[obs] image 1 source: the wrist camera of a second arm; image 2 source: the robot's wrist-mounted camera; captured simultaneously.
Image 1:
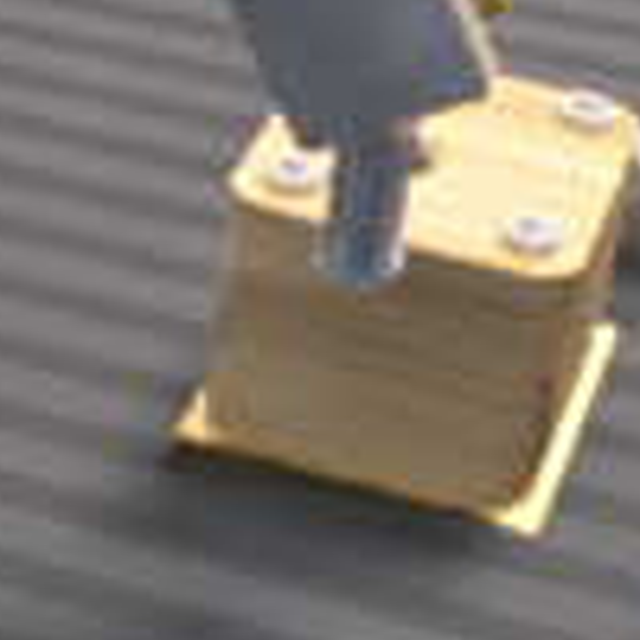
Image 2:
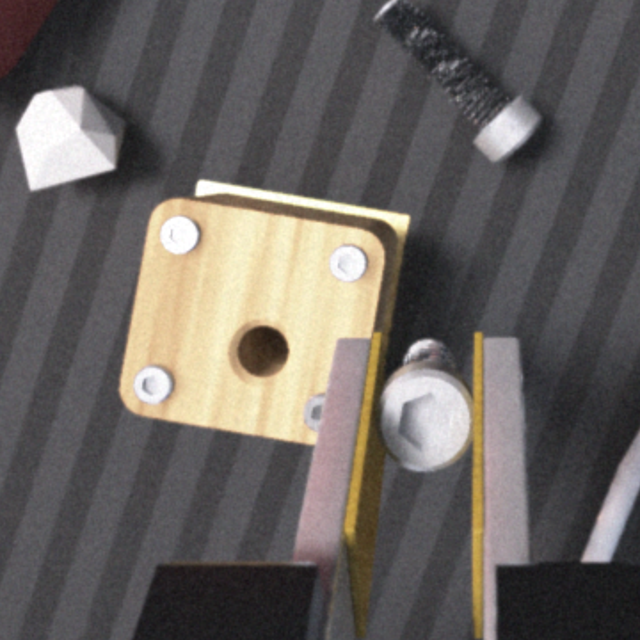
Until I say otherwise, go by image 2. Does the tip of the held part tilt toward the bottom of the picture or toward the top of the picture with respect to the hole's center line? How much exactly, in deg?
1° down
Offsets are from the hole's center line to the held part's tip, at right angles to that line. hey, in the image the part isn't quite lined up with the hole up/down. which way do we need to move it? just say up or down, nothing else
up
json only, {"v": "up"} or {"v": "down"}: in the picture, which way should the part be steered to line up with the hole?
{"v": "up"}
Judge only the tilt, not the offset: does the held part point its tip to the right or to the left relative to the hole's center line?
Left
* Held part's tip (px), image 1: [354, 268]
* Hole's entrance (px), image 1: [393, 151]
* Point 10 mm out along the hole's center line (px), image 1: [407, 63]
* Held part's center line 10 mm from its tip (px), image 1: [370, 177]
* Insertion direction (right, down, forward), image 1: [-0.09, 0.84, 0.54]
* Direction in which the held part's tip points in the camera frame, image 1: [-0.11, 0.82, 0.57]
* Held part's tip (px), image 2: [428, 363]
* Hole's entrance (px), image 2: [261, 353]
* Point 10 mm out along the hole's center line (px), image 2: [246, 367]
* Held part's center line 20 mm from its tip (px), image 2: [427, 394]
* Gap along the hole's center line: 1.8 mm
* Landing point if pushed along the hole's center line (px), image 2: [429, 361]
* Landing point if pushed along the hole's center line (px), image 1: [352, 284]
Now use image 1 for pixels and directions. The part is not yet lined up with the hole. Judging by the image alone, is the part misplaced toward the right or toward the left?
Toward the left
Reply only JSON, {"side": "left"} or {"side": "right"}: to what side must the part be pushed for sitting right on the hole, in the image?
{"side": "right"}
